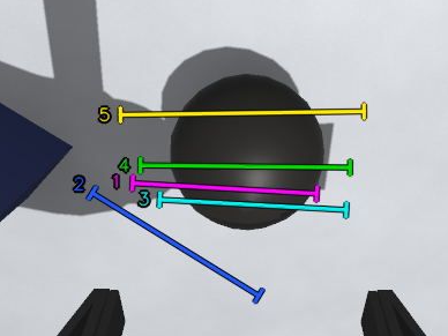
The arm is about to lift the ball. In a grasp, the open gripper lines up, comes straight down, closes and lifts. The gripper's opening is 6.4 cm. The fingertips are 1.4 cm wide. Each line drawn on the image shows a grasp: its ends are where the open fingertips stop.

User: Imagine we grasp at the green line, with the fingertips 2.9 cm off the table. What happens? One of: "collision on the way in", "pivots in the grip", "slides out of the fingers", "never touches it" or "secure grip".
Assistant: secure grip
